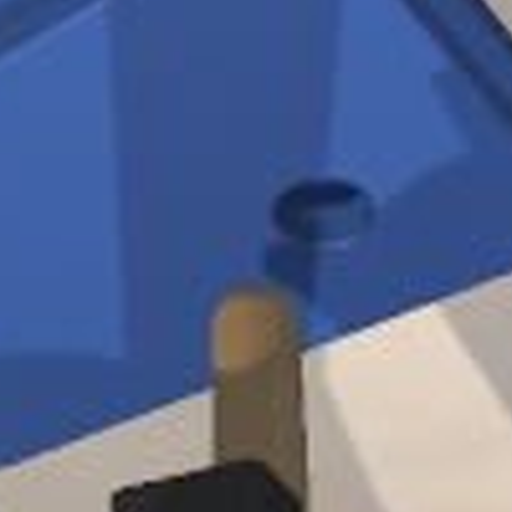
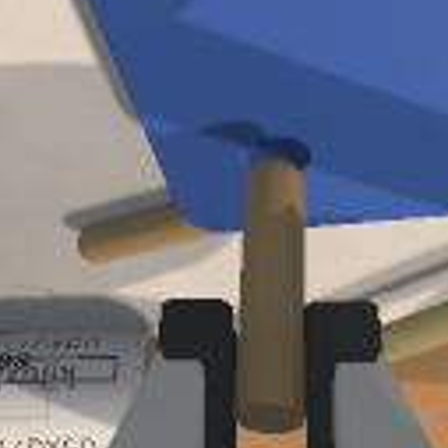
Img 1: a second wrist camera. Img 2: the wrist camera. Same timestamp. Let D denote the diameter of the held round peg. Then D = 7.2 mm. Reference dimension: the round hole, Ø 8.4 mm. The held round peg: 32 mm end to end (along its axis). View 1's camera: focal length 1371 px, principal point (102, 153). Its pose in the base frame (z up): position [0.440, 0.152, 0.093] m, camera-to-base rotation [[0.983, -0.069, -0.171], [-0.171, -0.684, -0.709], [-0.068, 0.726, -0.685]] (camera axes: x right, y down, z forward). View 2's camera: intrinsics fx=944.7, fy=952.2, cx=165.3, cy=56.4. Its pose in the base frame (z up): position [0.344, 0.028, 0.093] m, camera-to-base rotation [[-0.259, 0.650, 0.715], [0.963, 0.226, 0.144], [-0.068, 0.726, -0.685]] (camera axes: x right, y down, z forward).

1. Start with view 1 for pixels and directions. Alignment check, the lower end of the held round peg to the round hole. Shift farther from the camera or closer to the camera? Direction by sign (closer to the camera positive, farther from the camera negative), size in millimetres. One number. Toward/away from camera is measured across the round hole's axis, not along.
2.9
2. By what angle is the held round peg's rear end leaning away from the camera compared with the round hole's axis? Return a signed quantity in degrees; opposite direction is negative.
2
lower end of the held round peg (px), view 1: (255, 293)
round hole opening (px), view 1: (323, 214)
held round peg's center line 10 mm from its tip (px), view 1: (258, 397)
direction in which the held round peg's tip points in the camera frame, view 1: [0.05, -0.75, 0.66]
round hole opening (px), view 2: (278, 157)
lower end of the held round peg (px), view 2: (275, 164)
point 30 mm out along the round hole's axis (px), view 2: (282, 376)
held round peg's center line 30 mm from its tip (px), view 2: (269, 403)
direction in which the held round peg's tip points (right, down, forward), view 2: [0.10, -0.73, 0.68]
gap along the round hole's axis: 6.0 mm
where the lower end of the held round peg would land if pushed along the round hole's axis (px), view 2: (275, 126)
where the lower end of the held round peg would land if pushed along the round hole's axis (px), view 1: (254, 238)
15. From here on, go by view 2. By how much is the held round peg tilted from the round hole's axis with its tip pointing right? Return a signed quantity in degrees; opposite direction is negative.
2
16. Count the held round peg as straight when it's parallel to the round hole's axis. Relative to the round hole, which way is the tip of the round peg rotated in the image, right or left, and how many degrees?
Right, 2 degrees
